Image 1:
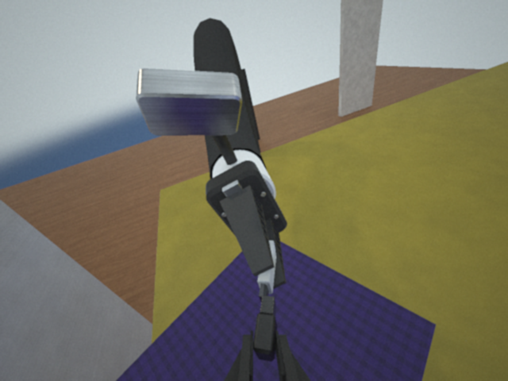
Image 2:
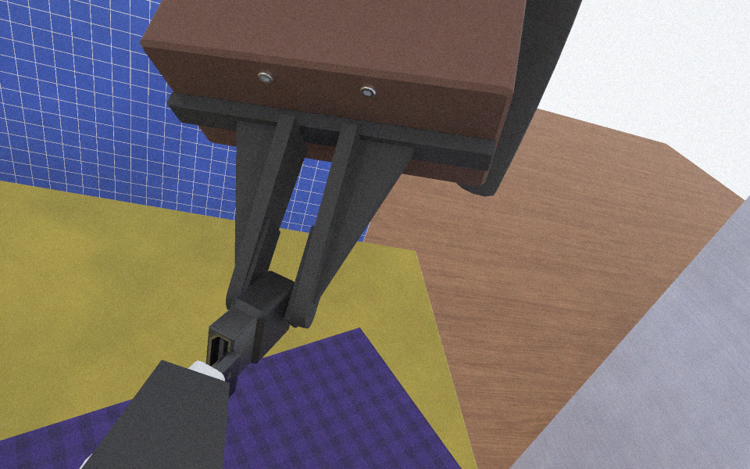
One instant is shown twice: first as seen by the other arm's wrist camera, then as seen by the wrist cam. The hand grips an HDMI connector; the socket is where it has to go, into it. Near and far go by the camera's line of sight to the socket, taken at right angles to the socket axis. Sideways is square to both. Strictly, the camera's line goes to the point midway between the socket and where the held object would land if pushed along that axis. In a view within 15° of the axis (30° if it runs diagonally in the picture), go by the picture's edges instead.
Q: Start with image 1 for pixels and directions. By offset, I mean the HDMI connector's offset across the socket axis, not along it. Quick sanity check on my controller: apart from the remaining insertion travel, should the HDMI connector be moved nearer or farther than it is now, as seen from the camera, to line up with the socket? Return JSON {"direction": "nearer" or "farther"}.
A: {"direction": "nearer"}
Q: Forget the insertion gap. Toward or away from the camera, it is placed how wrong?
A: Too far away from the camera
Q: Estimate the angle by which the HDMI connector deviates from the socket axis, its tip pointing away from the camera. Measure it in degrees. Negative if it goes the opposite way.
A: 0
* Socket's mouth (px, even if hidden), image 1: (269, 301)
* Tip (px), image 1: (263, 301)
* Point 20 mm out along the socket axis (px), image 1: (272, 273)
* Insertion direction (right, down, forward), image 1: [-0.17, 0.66, -0.73]
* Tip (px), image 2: (231, 369)
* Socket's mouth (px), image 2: (218, 357)
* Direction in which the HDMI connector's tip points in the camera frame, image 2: [0.37, -0.38, 0.85]
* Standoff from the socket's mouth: 0.1 mm
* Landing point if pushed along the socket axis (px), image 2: (231, 368)
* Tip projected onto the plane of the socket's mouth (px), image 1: (263, 301)
